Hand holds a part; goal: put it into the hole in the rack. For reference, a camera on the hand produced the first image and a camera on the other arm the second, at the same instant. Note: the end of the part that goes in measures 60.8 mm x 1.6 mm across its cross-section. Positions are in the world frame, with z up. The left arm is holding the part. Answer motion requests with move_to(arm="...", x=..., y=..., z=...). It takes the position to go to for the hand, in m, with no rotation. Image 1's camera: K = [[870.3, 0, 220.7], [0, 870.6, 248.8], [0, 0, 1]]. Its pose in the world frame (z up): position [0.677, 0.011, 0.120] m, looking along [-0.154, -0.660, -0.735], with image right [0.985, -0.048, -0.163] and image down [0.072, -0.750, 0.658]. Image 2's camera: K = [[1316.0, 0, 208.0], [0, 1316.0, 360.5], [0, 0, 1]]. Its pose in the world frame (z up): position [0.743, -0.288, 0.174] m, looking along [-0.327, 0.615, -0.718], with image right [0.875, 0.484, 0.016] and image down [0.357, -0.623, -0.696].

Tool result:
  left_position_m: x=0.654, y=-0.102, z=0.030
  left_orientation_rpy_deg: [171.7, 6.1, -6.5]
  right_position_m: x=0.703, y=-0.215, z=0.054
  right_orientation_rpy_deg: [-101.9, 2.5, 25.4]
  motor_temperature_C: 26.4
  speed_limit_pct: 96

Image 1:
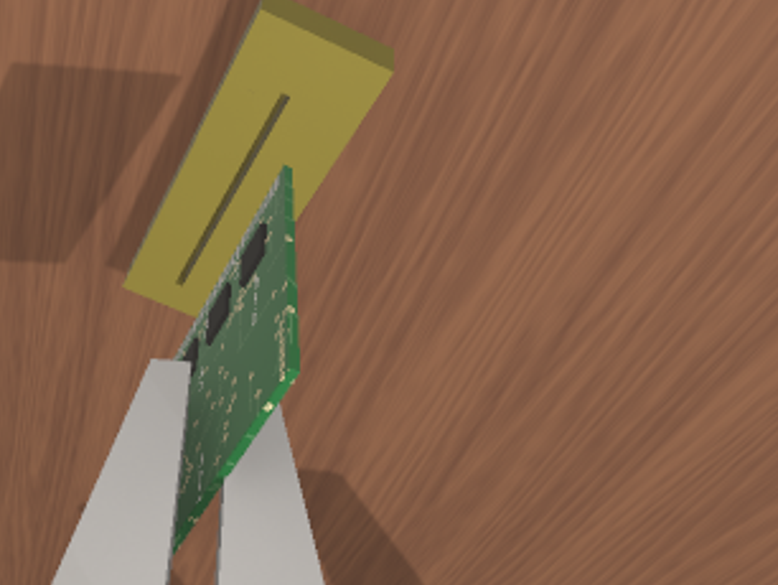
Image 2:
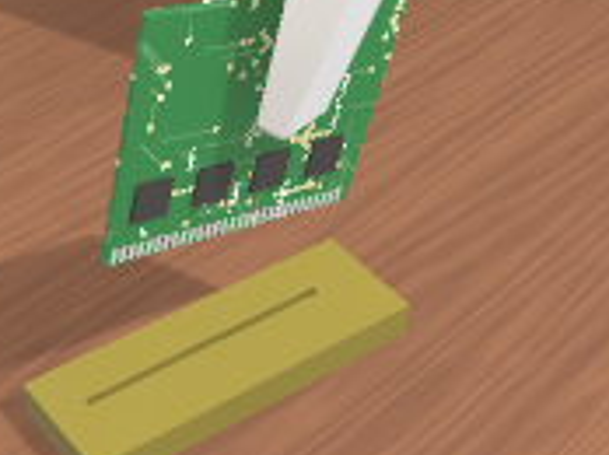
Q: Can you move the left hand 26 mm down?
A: move_to(arm="left", x=0.654, y=-0.102, z=0.004)
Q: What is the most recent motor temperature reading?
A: 26.4 C
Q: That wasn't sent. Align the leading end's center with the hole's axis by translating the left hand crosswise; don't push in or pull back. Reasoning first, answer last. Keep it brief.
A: Now at x=0.654, y=-0.102, z=0.030
Move by x=-0.003, y=-0.003, z=0.000
x: 0.654 - 0.003 = 0.651
y: -0.102 - 0.003 = -0.105
z: 0.030 + 0.000 = 0.030
Answer: move_to(arm="left", x=0.651, y=-0.105, z=0.030)
